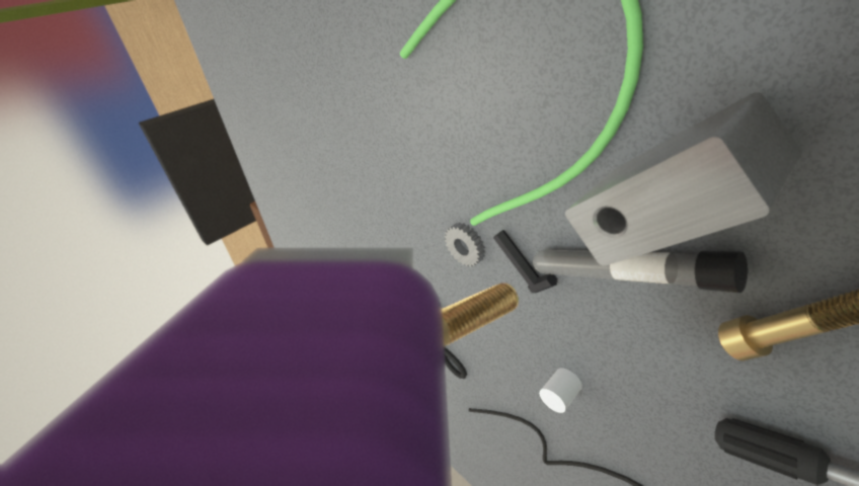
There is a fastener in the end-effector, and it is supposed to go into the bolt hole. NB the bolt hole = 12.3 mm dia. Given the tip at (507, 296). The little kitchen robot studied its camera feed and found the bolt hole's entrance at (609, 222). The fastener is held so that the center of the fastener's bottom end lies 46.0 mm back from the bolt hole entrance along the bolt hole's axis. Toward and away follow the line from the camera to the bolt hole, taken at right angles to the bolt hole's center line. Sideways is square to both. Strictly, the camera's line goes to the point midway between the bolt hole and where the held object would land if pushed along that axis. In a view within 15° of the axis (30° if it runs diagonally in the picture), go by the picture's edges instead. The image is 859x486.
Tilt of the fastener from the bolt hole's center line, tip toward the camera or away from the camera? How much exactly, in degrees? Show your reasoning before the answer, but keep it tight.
If it were straight, the fastener would be seen about 55° from end-on
It's seen about 44° from end-on
Its tail end leans 55 - 44 = 11° toward the camera, so its tip points away from the camera
Final answer: Away, 11 degrees

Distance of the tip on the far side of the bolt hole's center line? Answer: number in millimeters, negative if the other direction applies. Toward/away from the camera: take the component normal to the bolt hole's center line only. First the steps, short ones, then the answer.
Tip at (507, 296), bolt hole at (609, 222)
Gap along the axis ≈ 46.0 mm
Pushed straight in, it lands at (567, 240)
Its miss has a component of 41.5 px away from the camera
Scale that way ≈ 1.82 px/mm
Offset = 41.5 / 1.82 = 22.8 mm
Final answer: +22.8

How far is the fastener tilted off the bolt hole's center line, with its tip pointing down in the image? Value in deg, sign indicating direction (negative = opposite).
+11
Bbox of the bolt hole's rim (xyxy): [595, 208, 624, 235]
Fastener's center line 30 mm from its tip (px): (453, 322)
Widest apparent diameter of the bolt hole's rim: 32 px
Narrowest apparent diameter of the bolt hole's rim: 25 px
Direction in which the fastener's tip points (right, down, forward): [0.75, -0.23, 0.62]
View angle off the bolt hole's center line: 39 degrees
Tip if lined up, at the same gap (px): (547, 283)
